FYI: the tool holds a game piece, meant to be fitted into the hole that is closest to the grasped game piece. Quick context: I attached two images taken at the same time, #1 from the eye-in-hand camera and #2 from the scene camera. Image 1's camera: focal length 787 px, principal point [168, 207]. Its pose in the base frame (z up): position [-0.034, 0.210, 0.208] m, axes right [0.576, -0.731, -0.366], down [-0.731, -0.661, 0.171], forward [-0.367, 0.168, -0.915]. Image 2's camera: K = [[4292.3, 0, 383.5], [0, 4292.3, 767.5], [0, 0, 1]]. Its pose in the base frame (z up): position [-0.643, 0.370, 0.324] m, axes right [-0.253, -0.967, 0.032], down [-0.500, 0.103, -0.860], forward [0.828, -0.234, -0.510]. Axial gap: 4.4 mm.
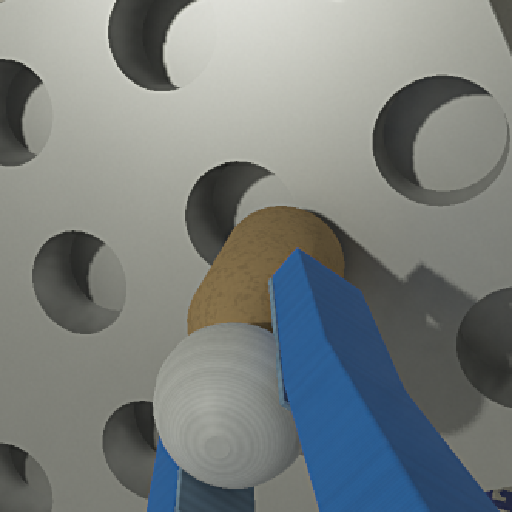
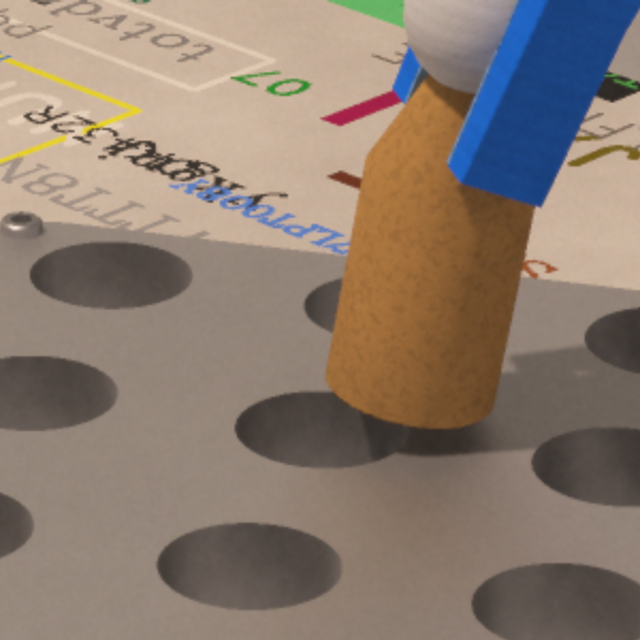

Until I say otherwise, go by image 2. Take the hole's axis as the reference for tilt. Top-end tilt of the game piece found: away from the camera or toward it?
The top end is tilted 1.9° away from the camera.

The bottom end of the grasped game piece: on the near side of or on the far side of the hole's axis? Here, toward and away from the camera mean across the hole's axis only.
Far side

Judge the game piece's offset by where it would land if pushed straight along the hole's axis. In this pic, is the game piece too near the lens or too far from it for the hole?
Too far

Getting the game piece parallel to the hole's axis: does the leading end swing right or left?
Right
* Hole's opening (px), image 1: [240, 219]
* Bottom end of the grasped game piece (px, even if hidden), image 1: [283, 262]
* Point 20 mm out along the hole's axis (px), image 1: [211, 238]
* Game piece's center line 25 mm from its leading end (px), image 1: [266, 309]
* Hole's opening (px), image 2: [322, 429]
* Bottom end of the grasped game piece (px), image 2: [409, 392]
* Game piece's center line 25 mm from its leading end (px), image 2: [439, 236]
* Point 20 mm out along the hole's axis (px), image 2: [325, 305]
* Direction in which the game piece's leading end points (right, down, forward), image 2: [-0.18, 0.86, 0.47]
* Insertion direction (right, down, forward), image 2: [-0.03, 0.86, 0.51]
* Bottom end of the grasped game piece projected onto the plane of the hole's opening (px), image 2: [408, 419]
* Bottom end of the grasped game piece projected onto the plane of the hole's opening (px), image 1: [288, 258]
